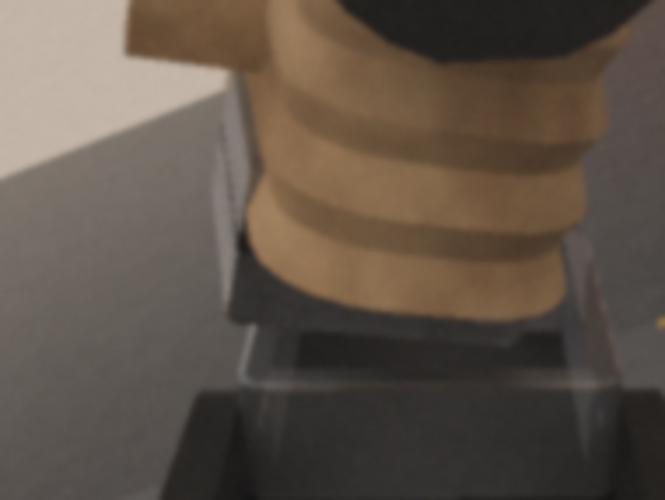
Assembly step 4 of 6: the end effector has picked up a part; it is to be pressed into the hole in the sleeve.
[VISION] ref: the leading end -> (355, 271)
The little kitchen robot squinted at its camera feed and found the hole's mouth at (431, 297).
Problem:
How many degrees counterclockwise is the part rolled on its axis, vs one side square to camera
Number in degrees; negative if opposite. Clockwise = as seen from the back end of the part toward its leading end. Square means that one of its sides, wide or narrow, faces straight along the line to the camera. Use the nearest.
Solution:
13
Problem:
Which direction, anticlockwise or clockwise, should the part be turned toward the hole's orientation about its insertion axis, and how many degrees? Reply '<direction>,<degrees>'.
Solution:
clockwise,11
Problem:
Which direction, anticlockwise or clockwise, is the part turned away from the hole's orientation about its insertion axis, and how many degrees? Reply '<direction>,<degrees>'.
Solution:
anticlockwise,11
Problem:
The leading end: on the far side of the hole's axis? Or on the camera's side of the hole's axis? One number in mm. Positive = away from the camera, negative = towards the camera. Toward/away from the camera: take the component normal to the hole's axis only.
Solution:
-3
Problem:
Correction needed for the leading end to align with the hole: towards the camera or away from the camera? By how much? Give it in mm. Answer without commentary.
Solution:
3 mm away
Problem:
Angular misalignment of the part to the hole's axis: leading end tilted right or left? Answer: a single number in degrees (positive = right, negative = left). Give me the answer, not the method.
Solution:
-11
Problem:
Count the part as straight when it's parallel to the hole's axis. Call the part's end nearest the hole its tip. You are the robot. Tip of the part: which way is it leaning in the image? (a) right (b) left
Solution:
b
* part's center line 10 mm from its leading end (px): (378, 154)
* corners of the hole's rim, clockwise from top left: (298, 238), (564, 238), (592, 368), (269, 369)
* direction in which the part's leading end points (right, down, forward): [-0.21, 0.91, 0.35]
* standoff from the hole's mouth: 4 mm
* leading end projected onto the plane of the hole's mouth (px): (356, 316)
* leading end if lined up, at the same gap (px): (432, 253)
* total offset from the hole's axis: 7 mm
